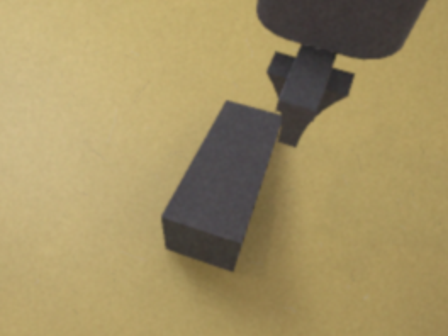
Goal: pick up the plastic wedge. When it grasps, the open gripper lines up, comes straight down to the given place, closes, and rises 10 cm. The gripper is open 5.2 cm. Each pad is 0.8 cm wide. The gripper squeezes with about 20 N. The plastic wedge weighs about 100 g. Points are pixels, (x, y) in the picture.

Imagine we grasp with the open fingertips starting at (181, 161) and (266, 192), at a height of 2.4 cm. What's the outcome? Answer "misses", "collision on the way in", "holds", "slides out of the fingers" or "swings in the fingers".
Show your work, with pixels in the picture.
Way in: clear.
The fingers overlap it by 0.6 cm from their tips.
Width at the pads: 4.1 cm
Once gripped, the pads press on it head-on.
Weight: about 100 g
Center of mass: (222, 188), 0.2 cm horizontally from the middle of where it's gripped
The pads can hold that.
Answer: holds
